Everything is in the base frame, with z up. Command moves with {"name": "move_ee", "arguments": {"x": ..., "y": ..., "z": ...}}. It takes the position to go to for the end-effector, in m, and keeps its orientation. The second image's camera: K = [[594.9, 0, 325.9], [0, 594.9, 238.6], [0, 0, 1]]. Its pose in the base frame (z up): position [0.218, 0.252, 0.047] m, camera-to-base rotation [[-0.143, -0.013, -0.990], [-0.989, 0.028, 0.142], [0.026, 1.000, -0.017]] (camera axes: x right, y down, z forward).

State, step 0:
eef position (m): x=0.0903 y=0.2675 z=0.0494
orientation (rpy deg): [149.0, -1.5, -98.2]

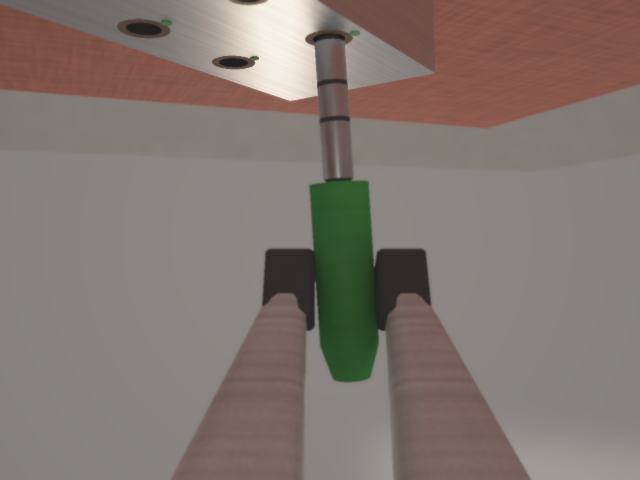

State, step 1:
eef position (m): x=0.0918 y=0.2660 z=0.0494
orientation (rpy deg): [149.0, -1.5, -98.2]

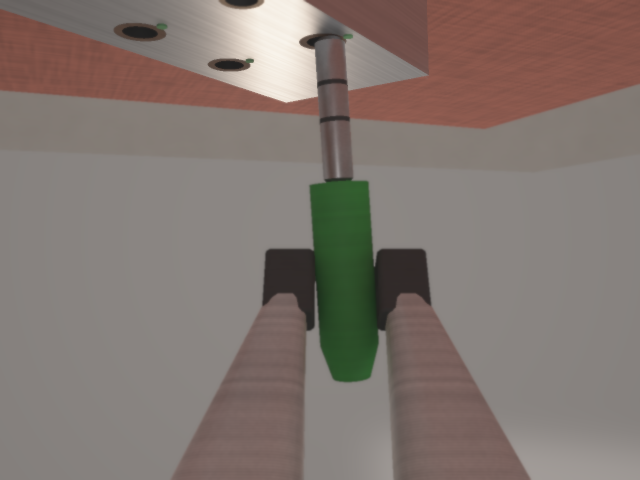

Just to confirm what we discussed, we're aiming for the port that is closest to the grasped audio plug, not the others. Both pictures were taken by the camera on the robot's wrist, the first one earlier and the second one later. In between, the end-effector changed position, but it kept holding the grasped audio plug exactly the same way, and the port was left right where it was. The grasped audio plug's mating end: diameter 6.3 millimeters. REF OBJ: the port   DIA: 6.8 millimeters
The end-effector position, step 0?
x=0.0903 y=0.2675 z=0.0494

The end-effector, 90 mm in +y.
{"name": "move_ee", "arguments": {"x": 0.0918, "y": 0.3560, "z": 0.0494}}
